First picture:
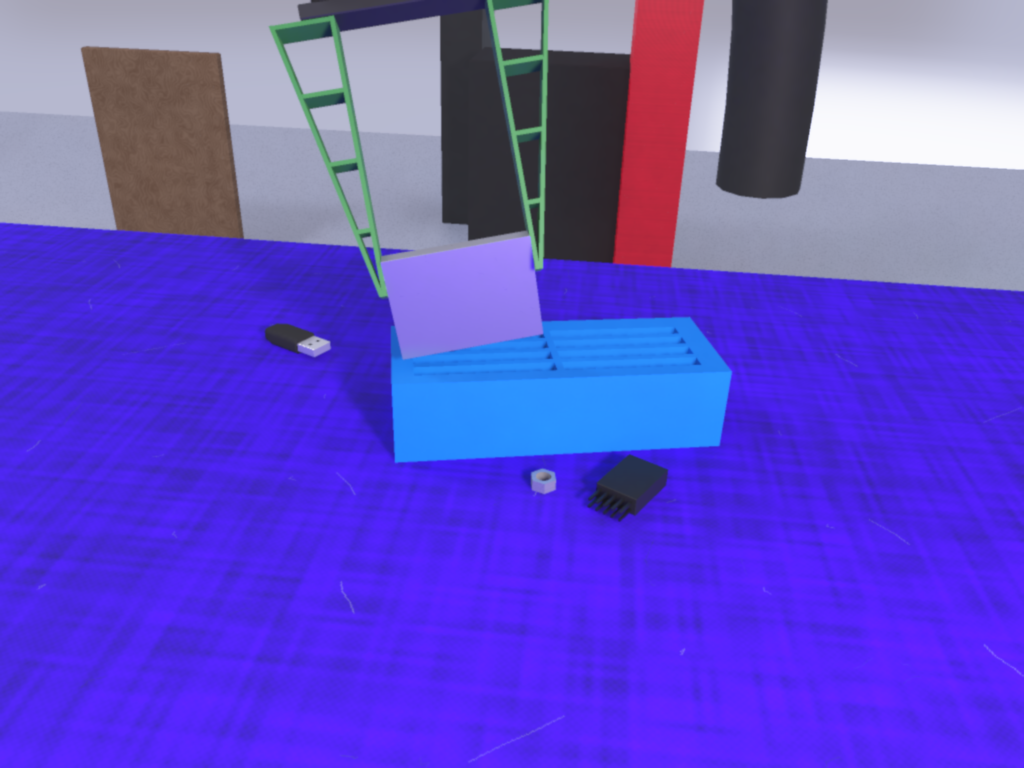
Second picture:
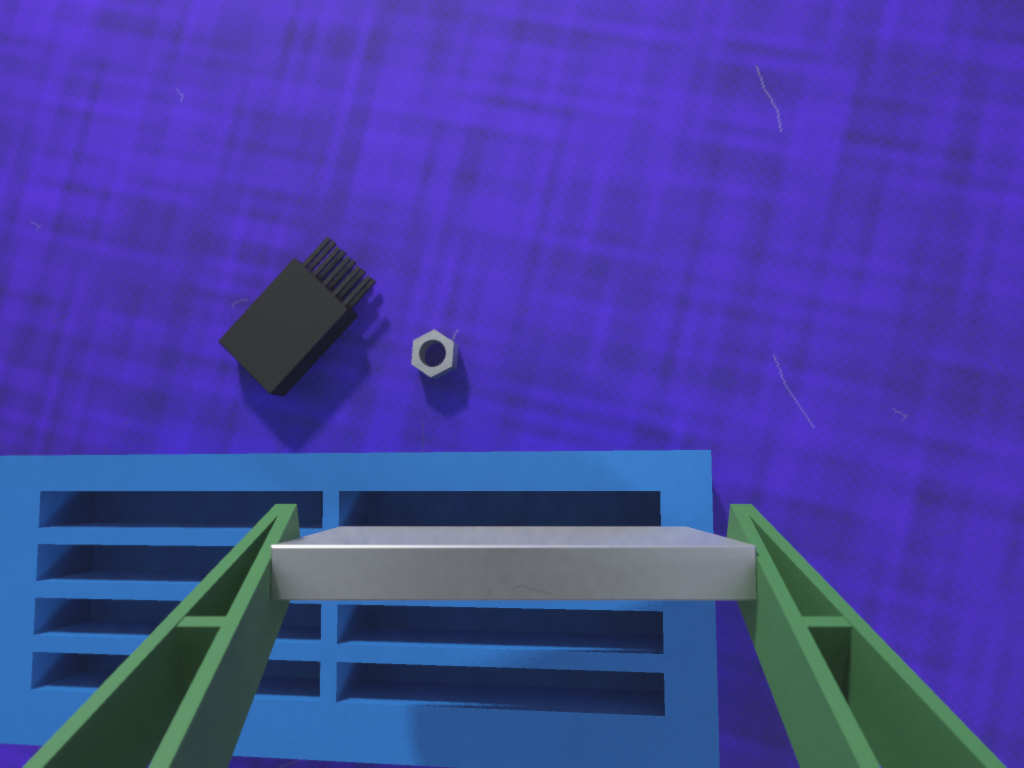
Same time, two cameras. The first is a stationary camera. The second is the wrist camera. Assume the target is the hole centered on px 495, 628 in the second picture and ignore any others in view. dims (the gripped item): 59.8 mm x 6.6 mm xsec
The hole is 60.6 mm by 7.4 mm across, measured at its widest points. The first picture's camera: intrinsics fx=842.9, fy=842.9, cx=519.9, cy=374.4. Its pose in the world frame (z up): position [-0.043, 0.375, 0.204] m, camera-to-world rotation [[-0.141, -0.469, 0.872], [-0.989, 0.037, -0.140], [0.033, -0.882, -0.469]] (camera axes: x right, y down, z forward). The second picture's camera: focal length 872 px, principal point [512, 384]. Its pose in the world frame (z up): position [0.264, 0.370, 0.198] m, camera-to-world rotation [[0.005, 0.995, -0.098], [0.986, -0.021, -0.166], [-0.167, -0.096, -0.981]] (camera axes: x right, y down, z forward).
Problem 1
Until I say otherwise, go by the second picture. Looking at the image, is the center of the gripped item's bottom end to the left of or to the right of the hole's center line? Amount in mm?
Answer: 4.9 mm right
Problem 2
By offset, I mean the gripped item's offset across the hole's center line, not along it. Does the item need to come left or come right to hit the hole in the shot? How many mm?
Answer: Left, 4.9 mm
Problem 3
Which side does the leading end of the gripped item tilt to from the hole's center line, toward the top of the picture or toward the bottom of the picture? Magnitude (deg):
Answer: 1 deg down
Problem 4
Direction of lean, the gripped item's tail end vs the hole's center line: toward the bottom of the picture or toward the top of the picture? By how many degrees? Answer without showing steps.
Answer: 1 deg up
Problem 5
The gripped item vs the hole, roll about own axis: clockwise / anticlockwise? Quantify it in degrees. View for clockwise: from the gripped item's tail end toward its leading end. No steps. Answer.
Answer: 0 deg
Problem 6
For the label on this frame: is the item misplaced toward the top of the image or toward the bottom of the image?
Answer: Top
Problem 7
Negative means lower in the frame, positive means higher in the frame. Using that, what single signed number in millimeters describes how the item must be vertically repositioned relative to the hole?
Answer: -15.8 mm
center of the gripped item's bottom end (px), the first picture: [472, 343]
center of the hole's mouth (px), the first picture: [480, 346]
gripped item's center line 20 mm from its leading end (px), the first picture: [465, 300]
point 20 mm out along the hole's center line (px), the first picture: [481, 305]
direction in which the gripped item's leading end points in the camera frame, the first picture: [0.13, 0.86, 0.49]
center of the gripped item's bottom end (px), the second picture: [513, 545]
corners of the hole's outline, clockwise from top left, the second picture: [337, 604], [662, 611], [663, 654], [336, 644]
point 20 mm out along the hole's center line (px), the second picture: [471, 650]
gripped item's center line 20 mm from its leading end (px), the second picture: [513, 555]
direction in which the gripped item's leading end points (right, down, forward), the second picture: [0.00, 0.11, 0.99]
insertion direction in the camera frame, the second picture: [0.17, 0.10, 0.98]
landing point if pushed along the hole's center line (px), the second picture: [521, 541]
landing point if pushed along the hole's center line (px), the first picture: [472, 363]
